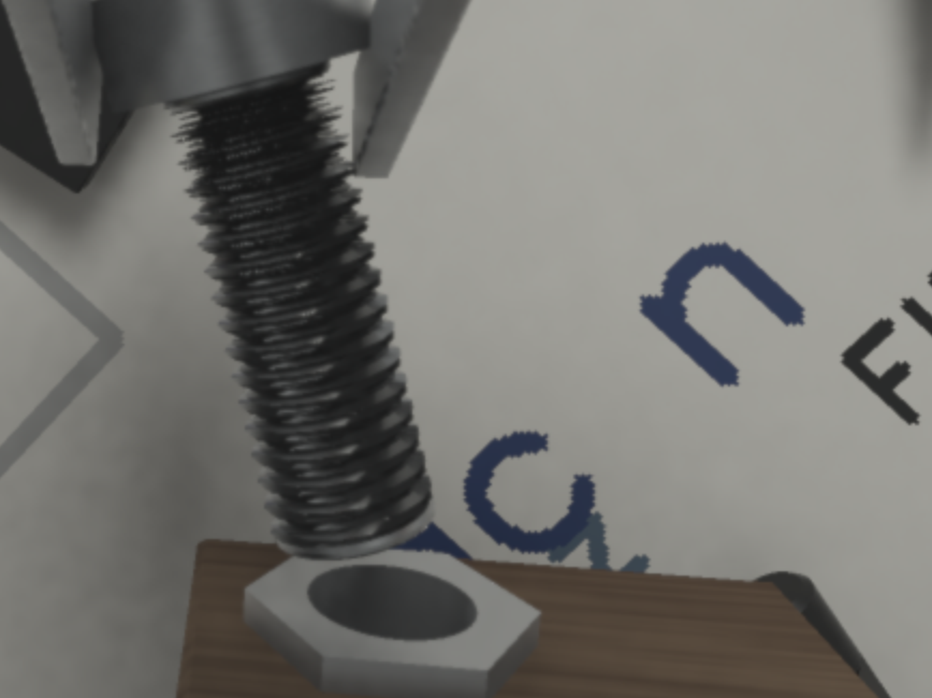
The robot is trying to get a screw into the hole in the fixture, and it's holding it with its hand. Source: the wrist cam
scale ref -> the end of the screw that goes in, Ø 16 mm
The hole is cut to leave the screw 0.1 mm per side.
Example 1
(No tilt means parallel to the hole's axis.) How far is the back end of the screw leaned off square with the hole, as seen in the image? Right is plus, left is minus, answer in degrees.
-17°
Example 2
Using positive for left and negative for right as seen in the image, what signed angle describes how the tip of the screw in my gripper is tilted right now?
-17°
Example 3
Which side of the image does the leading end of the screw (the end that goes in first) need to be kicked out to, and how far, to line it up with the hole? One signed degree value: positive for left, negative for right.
17°
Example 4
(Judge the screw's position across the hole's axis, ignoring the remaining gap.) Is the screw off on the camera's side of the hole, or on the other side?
the camera's side
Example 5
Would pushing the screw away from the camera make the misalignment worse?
No
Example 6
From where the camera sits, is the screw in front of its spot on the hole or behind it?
in front
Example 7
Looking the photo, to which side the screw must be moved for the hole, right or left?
Right
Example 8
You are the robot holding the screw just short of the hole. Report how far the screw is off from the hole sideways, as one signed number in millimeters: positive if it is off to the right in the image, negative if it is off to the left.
-4 mm
